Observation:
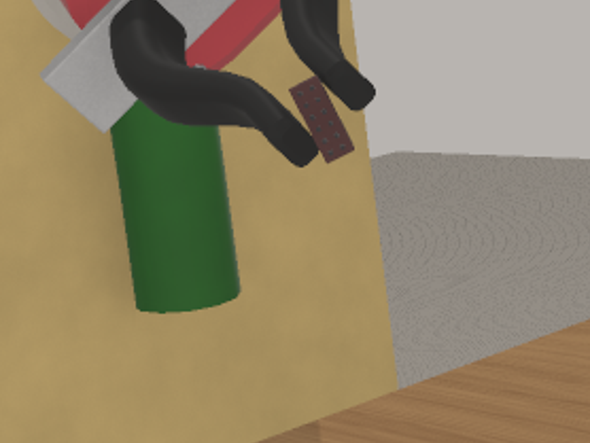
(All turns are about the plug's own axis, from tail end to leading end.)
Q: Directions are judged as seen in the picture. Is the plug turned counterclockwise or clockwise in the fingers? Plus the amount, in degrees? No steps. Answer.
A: clockwise, 18 deg
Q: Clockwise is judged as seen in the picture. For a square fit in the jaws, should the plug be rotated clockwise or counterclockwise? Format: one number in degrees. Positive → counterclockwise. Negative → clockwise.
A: 18
